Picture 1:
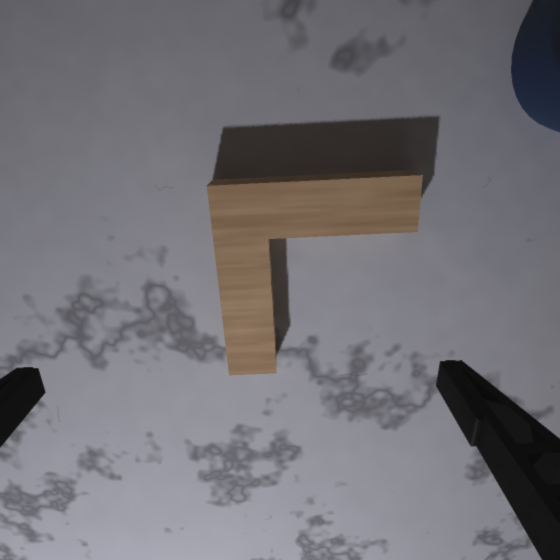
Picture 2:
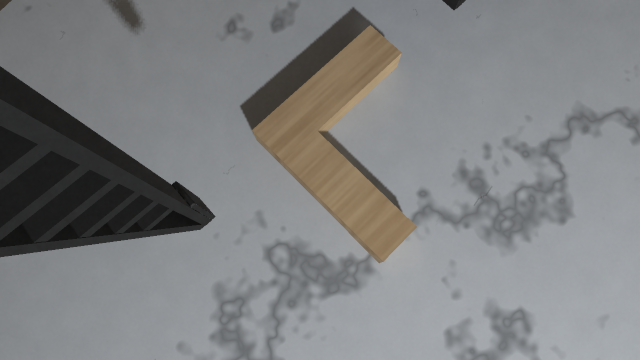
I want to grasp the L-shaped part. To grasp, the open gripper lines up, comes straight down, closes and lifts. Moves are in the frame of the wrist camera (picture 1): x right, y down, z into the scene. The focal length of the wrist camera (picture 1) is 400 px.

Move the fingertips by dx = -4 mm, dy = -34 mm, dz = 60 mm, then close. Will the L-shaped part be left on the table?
No
